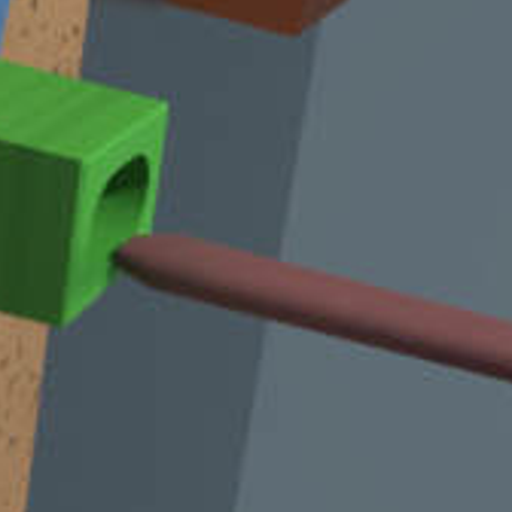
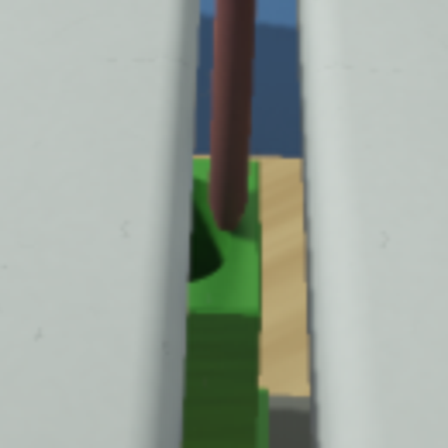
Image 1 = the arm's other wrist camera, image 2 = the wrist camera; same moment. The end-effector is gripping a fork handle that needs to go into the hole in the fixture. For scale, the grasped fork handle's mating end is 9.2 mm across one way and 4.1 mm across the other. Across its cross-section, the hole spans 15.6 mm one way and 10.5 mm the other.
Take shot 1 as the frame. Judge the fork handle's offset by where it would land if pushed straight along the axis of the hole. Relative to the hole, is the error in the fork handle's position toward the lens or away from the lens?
Away from the lens
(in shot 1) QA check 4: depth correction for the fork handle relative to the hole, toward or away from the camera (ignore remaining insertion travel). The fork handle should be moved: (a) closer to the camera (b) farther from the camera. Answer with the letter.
a
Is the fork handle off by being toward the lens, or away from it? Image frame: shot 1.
Away from the lens, 3.7 mm.
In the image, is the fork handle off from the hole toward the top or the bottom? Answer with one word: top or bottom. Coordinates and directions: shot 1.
bottom
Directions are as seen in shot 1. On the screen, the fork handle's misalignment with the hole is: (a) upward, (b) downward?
(b) downward
